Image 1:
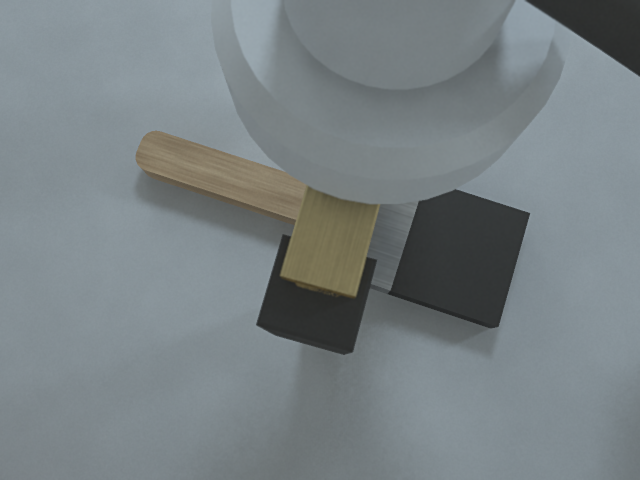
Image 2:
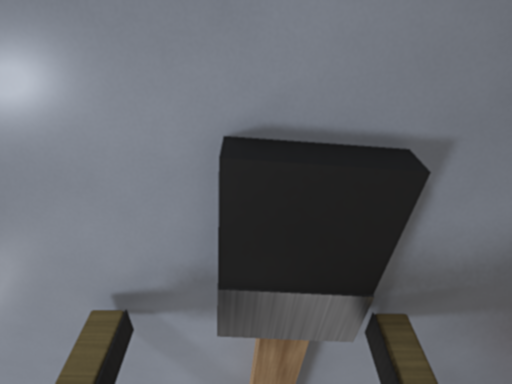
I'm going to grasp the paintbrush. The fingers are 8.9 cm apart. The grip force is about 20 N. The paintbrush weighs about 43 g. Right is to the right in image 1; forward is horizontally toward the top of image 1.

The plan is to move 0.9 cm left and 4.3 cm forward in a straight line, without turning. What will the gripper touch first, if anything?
The paintbrush
